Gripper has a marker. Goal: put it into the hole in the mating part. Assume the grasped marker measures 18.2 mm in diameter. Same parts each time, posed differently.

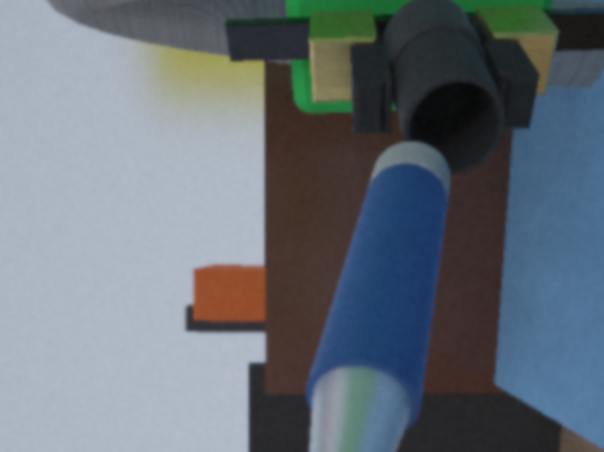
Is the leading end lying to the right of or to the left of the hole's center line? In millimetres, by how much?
left, 12.1 mm

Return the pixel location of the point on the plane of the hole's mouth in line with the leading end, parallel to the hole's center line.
(410, 168)

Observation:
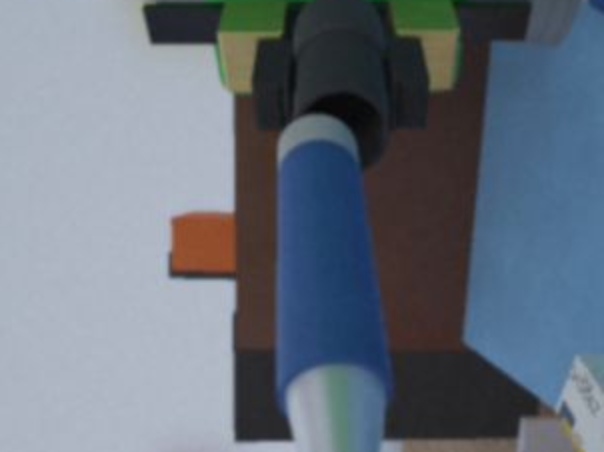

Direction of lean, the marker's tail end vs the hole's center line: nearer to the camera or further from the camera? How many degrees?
nearer, 0.5 deg

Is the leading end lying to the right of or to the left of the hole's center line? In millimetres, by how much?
left, 5.9 mm

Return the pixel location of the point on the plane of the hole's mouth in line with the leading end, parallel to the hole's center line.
(317, 127)

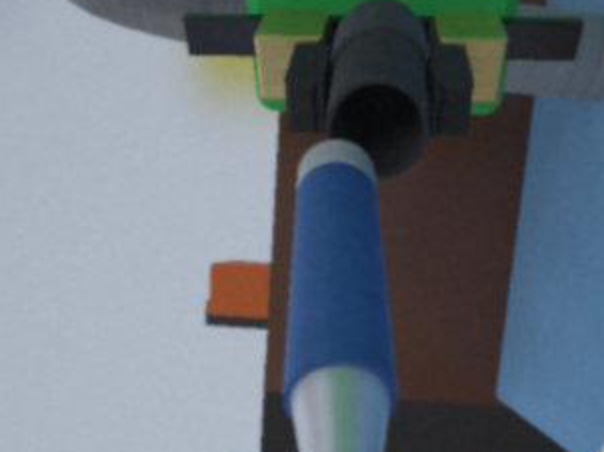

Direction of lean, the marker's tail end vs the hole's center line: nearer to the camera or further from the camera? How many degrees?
further, 0.4 deg

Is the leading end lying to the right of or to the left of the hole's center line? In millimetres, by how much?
left, 8.6 mm

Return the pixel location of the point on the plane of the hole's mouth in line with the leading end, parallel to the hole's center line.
(336, 173)

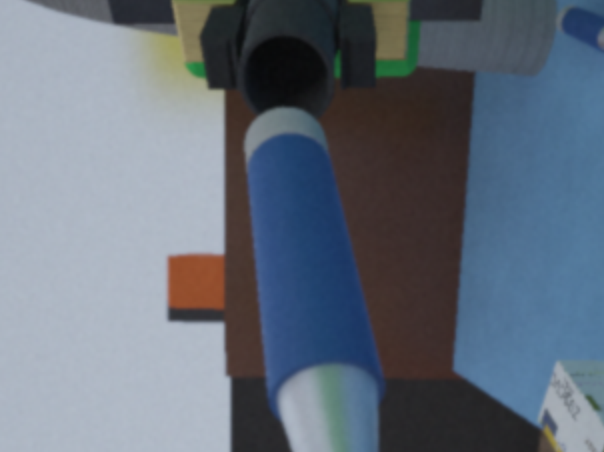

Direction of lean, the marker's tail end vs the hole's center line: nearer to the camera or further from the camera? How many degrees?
further, 4.2 deg

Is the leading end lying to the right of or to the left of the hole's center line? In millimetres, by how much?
right, 1.3 mm

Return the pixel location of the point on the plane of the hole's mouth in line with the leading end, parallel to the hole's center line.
(289, 105)

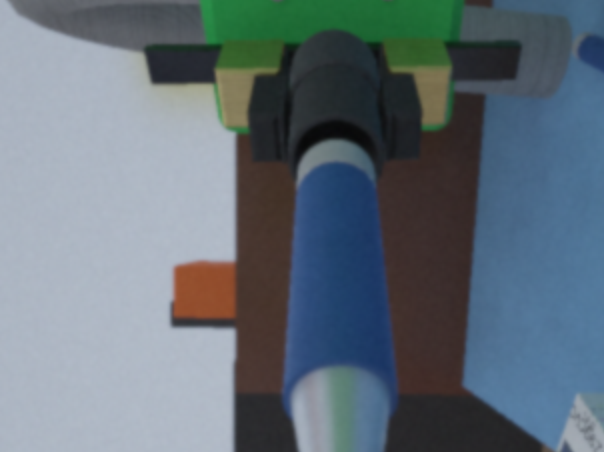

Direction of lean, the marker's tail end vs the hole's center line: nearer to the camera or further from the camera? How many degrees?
0.0 deg

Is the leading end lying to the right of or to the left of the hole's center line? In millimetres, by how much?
0.0 mm

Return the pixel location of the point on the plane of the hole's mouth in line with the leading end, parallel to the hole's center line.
(336, 162)

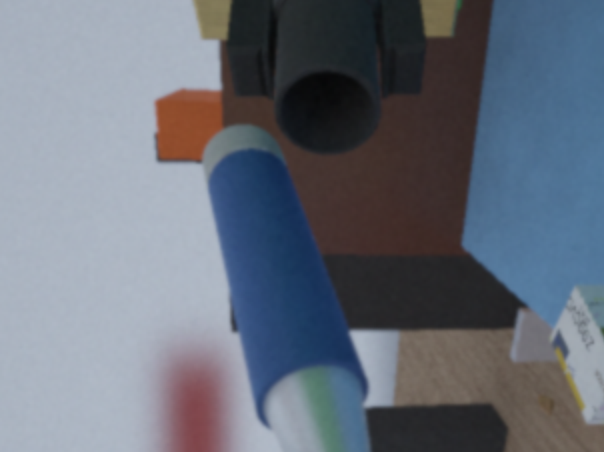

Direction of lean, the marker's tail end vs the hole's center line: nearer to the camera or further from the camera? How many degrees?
nearer, 13.4 deg

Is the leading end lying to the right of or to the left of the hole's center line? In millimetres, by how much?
left, 18.7 mm

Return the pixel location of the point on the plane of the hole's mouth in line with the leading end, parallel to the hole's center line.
(243, 145)

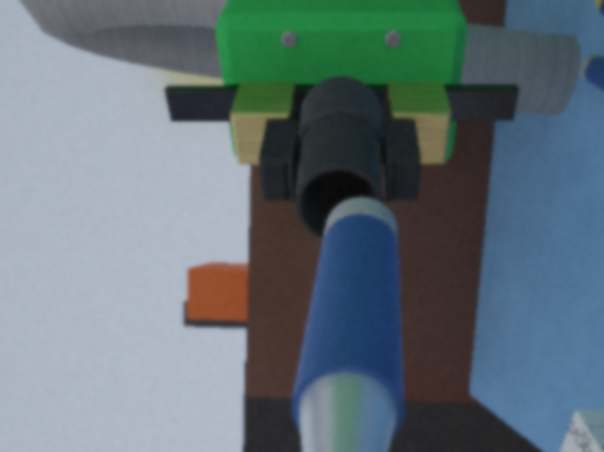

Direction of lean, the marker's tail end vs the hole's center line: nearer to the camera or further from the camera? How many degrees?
nearer, 9.8 deg

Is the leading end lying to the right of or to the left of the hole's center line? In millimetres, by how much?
right, 5.7 mm

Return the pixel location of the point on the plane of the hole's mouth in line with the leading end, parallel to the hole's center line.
(360, 207)

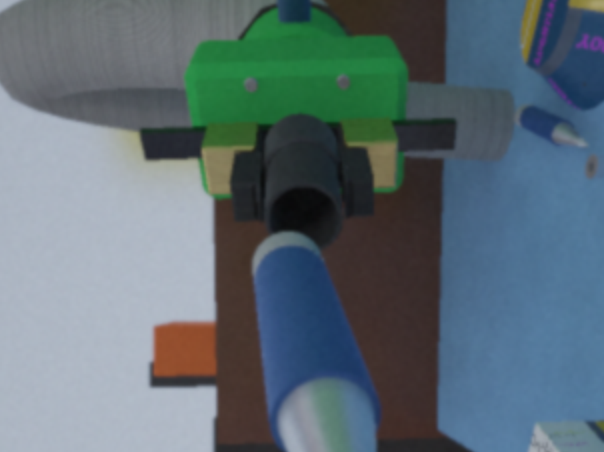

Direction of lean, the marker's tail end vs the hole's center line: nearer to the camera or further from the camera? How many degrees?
nearer, 10.5 deg

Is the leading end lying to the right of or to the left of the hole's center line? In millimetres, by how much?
left, 4.8 mm

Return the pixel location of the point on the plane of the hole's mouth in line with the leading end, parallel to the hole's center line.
(287, 214)
